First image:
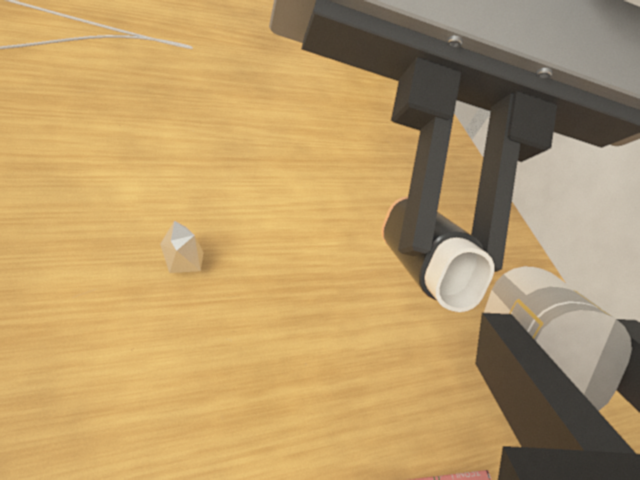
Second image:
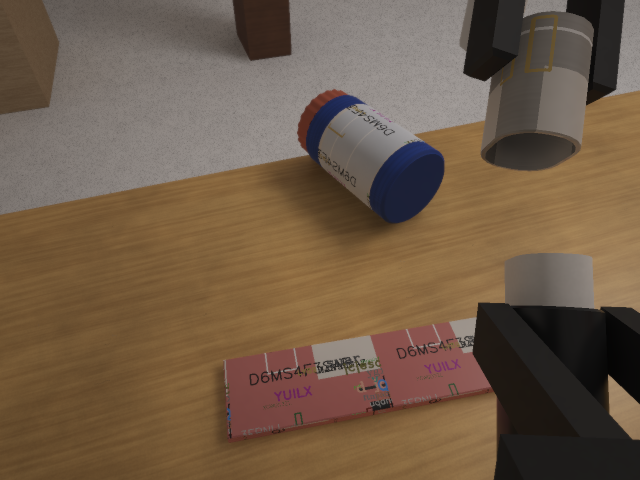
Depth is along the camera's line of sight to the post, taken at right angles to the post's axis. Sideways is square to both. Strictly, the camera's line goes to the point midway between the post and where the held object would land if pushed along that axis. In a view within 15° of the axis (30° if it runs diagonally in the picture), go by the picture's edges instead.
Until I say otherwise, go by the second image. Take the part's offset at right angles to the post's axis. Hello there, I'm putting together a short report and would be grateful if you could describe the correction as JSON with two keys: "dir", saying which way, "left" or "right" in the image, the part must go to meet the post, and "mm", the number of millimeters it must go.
{"dir": "right", "mm": 3.4}

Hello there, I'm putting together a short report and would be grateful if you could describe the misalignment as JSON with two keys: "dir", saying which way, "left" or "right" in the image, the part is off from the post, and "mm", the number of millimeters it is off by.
{"dir": "left", "mm": 3.4}

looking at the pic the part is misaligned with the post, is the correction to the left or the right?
to the right

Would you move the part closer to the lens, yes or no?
No

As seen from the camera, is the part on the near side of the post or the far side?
near

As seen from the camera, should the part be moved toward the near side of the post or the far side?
far

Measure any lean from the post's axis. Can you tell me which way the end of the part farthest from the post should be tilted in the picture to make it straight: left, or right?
Left
